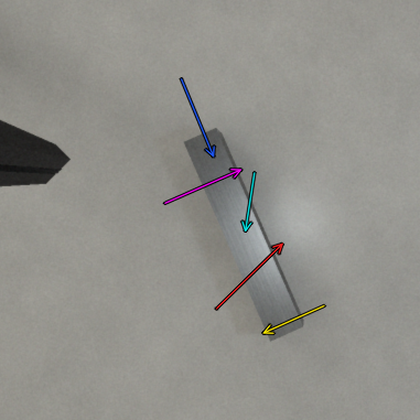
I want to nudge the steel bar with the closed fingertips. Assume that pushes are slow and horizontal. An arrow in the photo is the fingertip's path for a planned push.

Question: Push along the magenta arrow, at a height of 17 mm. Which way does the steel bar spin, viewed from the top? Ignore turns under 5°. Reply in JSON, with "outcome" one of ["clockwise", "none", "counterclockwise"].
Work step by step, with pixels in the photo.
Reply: The push goes from (164, 203) to (240, 169).
In the photo, it goes mostly right.
The center of mass is at (245, 233).
The push's line passes above the center of mass.
Pushing right, above the center of mass, turns it clockwise.
Answer: {"outcome": "clockwise"}
